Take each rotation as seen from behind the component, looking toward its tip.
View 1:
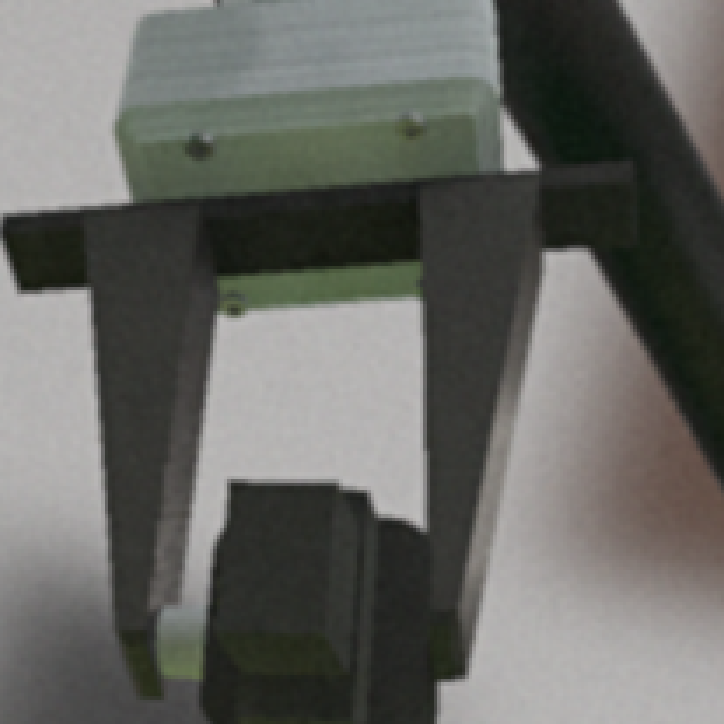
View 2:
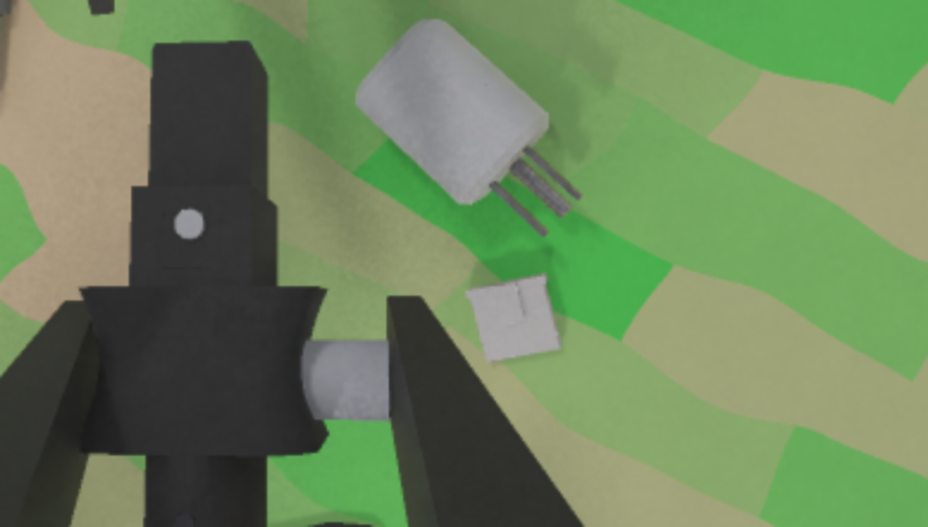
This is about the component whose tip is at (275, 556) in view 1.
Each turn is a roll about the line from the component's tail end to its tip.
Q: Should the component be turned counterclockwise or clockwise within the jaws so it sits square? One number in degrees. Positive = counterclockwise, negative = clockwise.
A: -6
